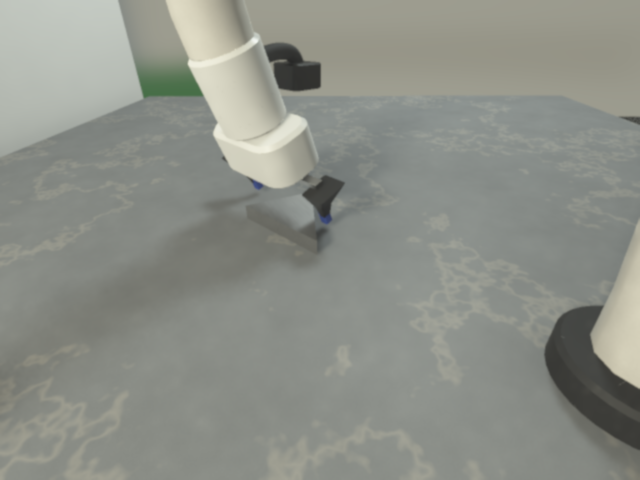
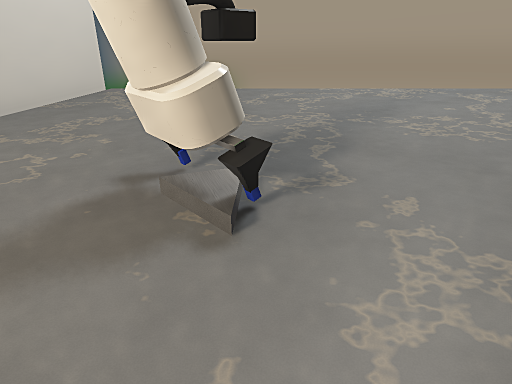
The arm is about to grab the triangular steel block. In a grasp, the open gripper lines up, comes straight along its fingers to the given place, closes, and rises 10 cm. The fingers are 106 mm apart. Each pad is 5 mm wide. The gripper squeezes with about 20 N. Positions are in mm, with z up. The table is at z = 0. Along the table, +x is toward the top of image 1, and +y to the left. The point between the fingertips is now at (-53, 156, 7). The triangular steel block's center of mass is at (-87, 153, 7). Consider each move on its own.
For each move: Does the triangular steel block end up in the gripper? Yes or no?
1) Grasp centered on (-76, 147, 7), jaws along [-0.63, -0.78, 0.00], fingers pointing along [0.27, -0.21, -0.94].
No
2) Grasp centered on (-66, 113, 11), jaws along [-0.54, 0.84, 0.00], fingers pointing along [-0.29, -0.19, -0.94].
No
